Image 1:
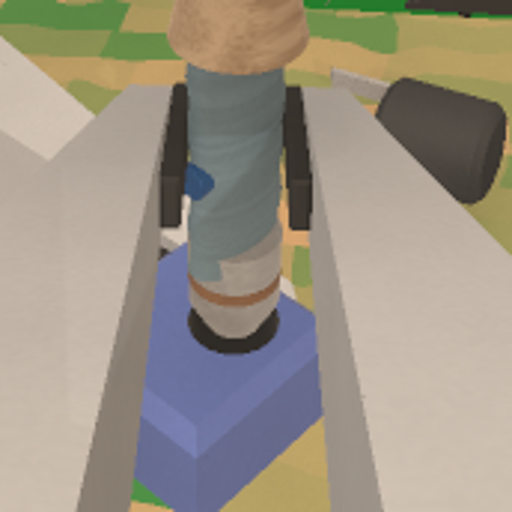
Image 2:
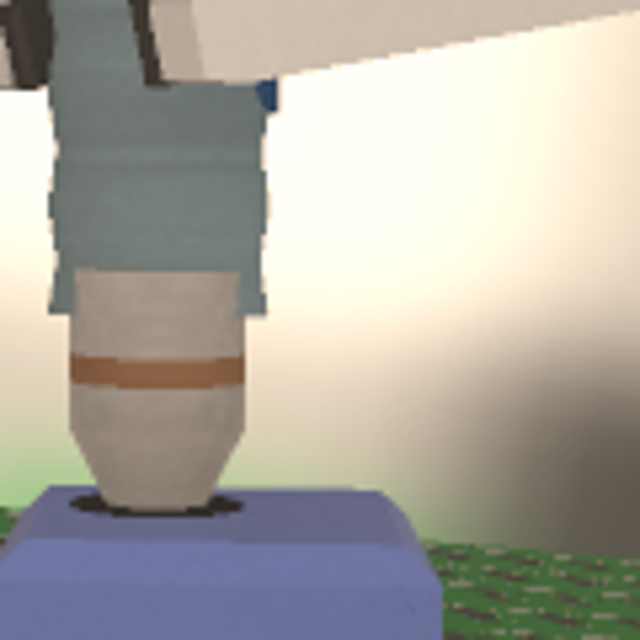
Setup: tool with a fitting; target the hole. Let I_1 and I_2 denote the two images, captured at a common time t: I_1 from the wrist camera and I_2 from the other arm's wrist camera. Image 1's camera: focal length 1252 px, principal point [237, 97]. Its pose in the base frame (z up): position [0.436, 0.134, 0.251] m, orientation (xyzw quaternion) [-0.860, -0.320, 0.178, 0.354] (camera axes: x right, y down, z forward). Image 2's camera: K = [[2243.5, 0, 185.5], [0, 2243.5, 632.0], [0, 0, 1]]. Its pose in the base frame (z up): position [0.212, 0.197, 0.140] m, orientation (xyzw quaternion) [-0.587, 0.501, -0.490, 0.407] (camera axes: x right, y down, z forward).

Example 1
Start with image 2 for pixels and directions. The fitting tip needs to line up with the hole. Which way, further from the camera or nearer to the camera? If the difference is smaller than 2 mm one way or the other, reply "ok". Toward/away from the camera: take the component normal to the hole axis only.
ok
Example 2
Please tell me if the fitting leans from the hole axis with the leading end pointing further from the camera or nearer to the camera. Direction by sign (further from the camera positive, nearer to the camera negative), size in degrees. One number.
-0.3
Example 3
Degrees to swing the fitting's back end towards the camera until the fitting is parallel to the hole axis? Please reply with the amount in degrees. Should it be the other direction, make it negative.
+0.3
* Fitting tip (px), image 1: [233, 318]
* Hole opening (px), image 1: [233, 320]
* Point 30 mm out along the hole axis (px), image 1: [234, 136]
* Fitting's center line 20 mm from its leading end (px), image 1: [235, 201]
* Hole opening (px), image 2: [156, 504]
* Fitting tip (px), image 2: [156, 501]
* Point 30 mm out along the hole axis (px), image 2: [162, 41]
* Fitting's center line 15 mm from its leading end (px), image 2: [158, 274]
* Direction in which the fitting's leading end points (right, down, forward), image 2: [-0.01, 0.98, 0.21]
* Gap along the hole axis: 0.2 mm
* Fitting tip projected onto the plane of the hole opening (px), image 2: [156, 504]
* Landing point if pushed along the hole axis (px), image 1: [233, 319]
